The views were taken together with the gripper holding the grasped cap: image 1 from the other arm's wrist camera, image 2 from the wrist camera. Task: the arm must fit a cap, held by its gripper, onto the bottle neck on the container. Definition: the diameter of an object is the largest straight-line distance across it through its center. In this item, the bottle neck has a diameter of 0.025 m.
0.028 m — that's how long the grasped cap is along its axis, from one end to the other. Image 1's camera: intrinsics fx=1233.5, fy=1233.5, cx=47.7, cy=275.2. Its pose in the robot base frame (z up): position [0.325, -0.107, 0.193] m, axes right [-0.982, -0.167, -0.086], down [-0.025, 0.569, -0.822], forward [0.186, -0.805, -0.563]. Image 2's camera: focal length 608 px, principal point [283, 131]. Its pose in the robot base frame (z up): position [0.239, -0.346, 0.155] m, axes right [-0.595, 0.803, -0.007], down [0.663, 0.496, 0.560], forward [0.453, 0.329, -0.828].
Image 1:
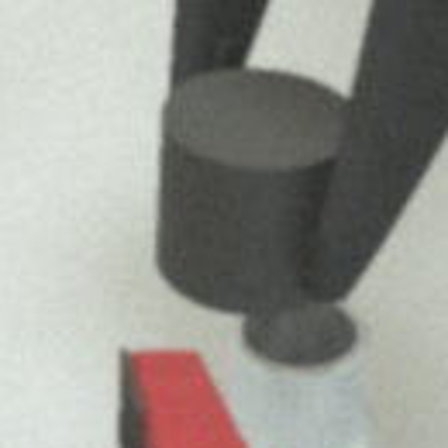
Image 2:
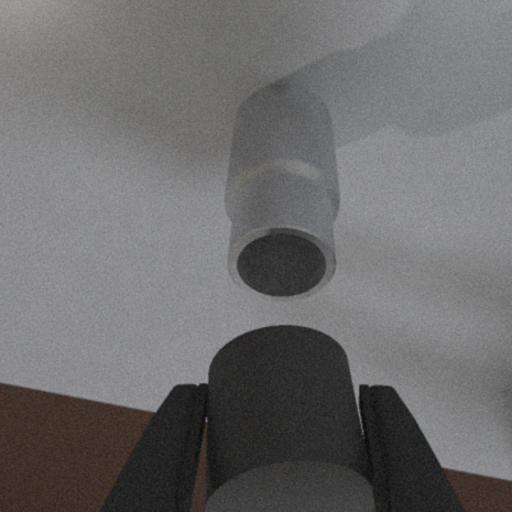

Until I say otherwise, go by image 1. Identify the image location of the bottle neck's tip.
[298, 330]
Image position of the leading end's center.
[244, 260]
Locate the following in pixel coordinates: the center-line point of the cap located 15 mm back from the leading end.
[252, 184]
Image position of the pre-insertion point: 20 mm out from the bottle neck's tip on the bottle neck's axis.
[302, 236]
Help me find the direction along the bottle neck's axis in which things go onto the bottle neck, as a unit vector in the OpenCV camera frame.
[0.09, 0.82, 0.56]
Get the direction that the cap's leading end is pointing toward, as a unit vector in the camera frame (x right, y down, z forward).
[0.02, 0.79, 0.62]
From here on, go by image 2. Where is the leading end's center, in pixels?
[278, 371]
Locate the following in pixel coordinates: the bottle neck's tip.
[281, 266]
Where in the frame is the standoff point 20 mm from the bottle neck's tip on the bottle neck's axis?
[280, 340]
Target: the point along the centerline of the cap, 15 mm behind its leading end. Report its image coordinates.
[284, 439]
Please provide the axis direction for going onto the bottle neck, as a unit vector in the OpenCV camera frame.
[0.01, -0.56, 0.83]
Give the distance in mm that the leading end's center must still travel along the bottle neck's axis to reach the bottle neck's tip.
19.2 mm
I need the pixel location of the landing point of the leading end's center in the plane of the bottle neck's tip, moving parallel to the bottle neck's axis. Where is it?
[279, 299]
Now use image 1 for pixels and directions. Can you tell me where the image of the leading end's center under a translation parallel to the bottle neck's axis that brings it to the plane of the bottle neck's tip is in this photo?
[244, 351]
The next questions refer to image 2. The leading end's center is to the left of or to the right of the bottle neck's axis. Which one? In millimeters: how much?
Left, 0.3 mm
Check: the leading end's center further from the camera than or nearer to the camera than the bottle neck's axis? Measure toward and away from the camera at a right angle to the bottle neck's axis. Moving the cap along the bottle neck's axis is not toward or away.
Further
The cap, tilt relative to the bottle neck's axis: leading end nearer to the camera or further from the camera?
Further
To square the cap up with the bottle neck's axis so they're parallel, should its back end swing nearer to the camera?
No
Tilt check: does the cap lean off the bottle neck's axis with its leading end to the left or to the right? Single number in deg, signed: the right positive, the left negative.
-5
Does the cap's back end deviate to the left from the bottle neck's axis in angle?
No
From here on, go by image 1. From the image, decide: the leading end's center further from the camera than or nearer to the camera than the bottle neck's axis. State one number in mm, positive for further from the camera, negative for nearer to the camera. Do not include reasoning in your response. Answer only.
-6.3
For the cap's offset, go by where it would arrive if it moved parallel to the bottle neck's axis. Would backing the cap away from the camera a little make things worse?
No
